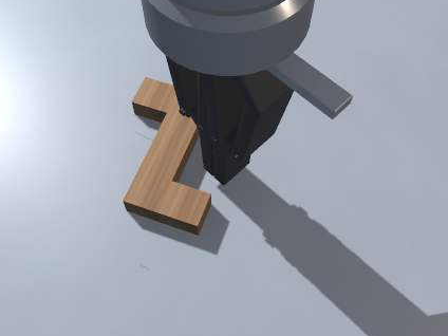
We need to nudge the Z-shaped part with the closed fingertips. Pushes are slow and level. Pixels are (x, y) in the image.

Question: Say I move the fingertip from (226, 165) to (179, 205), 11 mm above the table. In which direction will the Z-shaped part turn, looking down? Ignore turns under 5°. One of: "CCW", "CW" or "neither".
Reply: CW
